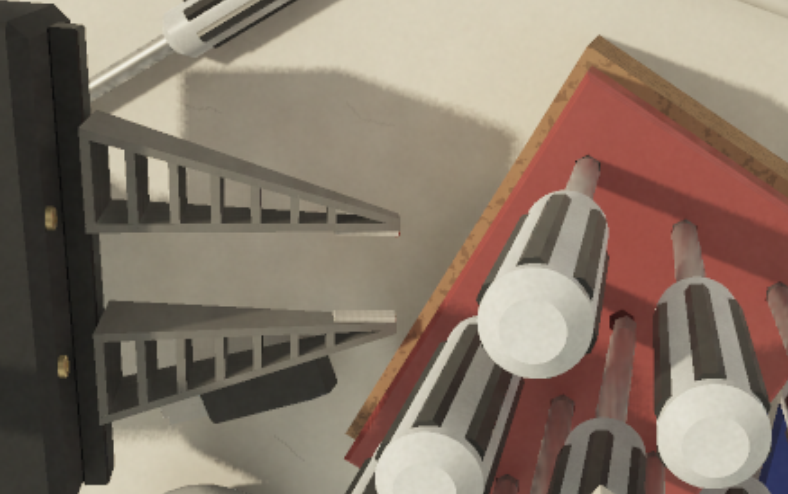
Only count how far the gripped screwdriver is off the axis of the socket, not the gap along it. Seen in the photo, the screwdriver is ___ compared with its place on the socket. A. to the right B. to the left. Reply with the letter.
A
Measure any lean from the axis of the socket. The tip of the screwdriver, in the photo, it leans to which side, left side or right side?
right
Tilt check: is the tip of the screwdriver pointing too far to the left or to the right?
right
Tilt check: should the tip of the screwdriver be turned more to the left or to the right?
left
